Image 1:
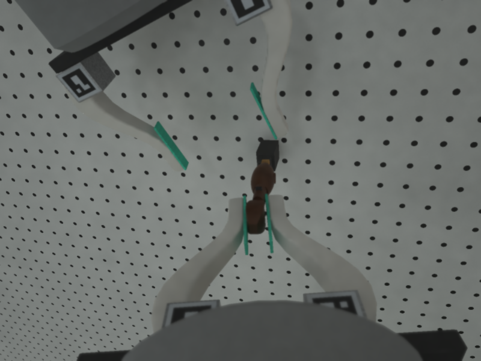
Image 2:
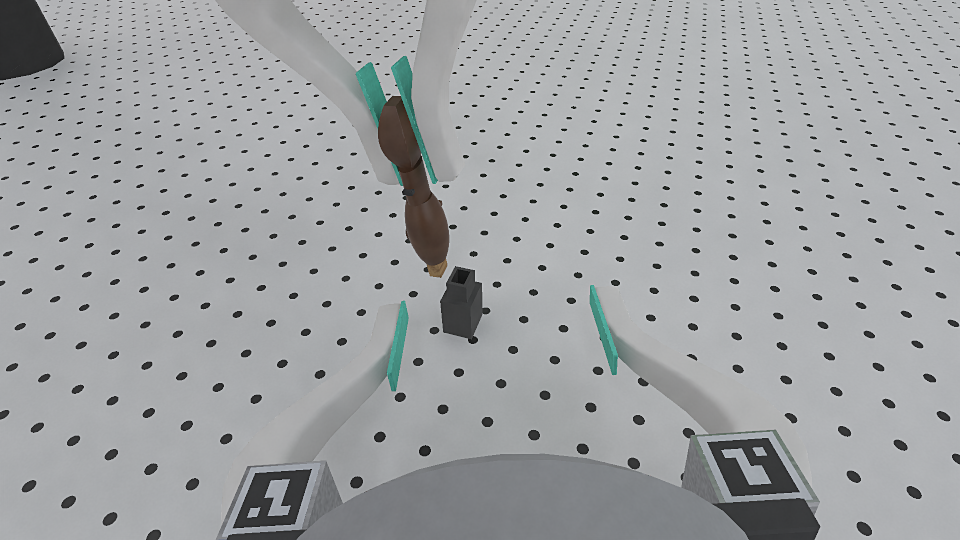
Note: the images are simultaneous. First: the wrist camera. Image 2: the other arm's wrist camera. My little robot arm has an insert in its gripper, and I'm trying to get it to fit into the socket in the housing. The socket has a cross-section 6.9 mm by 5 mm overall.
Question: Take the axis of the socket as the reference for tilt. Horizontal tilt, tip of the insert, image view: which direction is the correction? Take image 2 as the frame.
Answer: Left
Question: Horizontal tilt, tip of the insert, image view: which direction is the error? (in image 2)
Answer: Right
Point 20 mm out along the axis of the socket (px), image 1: [256, 186]
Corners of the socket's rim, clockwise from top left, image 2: [457, 268], [470, 271], [463, 284], [450, 281]
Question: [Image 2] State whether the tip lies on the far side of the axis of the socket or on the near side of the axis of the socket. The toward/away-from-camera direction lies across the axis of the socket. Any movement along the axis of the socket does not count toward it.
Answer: Near side
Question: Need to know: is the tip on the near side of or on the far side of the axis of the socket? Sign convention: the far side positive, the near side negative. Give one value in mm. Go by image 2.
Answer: -6.5
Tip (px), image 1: [266, 163]
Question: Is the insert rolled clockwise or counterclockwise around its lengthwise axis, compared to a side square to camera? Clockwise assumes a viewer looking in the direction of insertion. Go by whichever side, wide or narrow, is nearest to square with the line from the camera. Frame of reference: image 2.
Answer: Clockwise
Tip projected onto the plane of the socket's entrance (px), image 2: [440, 290]
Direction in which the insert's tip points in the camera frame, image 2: [0.13, 0.71, 0.69]
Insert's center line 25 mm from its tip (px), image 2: [423, 212]
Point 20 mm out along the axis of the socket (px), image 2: [458, 232]
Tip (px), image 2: [439, 271]
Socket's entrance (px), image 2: [460, 276]
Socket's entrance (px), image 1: [263, 168]
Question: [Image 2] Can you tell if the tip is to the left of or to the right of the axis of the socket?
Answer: Left
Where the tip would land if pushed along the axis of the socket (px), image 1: [269, 155]
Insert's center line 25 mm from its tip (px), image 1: [261, 186]
